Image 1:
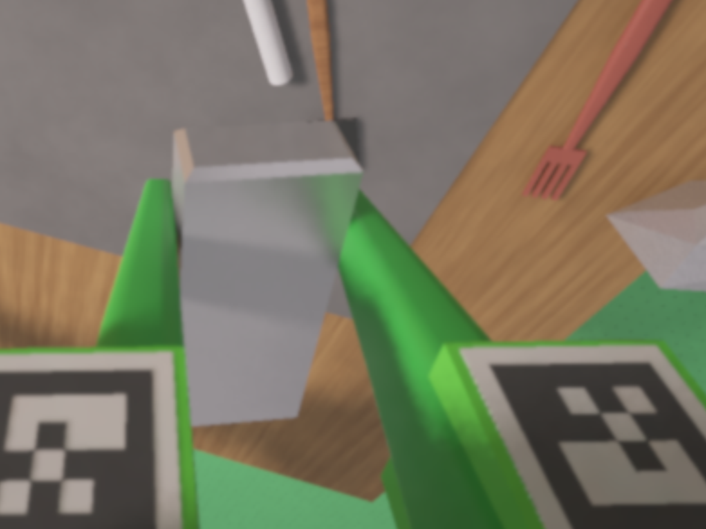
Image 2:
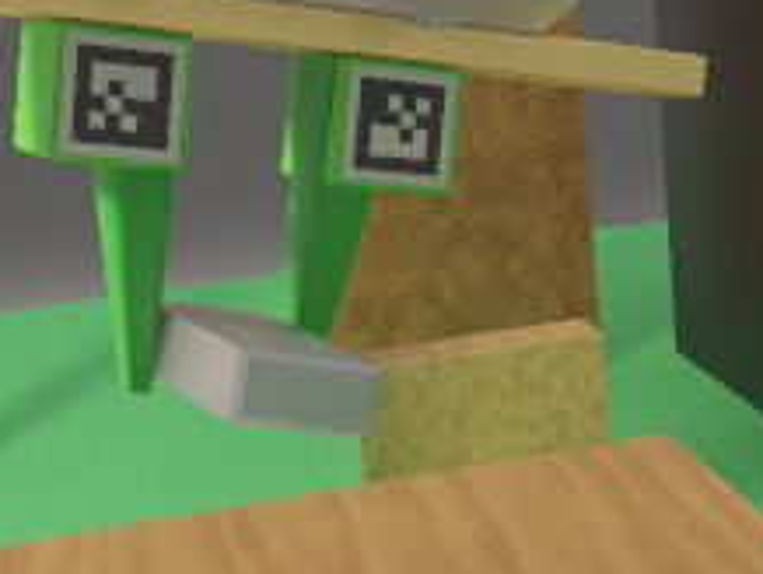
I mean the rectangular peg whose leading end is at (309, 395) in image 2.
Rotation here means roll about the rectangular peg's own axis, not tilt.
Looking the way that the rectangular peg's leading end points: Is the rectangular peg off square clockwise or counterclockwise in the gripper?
counterclockwise
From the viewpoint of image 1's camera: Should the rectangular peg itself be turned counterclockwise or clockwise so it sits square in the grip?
clockwise
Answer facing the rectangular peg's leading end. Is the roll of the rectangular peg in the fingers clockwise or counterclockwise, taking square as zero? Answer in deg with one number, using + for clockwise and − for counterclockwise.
4
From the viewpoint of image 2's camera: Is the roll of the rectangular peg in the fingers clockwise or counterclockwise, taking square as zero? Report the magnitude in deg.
clockwise, 4°
